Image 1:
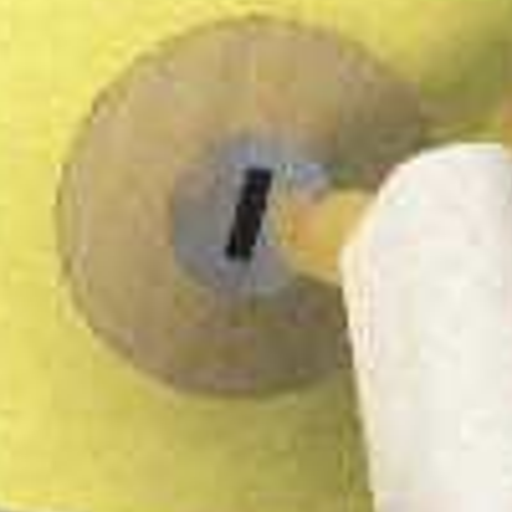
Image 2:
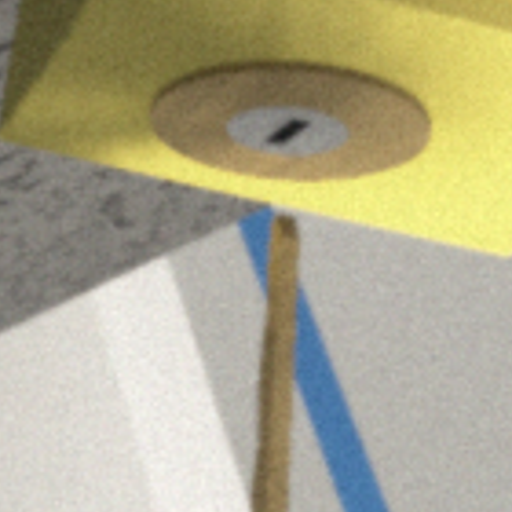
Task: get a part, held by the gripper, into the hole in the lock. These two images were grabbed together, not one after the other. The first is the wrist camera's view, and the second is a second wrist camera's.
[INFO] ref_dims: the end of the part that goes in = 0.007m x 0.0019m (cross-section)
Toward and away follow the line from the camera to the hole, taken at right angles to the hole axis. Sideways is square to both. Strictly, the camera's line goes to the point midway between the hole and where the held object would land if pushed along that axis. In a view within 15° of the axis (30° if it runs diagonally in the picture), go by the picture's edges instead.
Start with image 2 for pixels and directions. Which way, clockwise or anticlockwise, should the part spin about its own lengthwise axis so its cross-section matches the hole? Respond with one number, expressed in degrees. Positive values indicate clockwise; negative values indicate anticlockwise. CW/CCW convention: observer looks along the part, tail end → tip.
+11
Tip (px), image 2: (283, 217)
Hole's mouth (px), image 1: (249, 214)
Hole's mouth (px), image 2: (287, 131)
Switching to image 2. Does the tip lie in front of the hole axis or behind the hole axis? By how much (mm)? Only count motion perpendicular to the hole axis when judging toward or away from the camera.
1 mm behind
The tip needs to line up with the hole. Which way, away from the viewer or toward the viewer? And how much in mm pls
1 mm toward
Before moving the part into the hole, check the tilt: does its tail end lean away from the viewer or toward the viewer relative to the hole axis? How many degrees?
1° away
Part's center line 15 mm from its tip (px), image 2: (274, 373)
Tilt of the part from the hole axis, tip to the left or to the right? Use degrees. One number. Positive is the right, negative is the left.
+3
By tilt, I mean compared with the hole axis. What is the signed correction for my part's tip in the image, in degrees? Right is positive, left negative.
-3°
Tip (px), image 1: (283, 209)
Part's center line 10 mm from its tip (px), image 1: (333, 223)
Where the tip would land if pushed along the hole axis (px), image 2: (283, 136)
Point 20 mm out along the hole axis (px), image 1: (329, 253)
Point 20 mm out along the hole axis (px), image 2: (287, 328)
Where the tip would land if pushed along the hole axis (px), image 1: (251, 195)
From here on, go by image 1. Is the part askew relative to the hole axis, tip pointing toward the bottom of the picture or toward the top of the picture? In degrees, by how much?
2° down
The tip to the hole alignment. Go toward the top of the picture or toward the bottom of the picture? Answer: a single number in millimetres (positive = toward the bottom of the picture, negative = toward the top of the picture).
+1
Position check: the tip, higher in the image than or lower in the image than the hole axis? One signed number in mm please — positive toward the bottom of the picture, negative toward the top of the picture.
-1
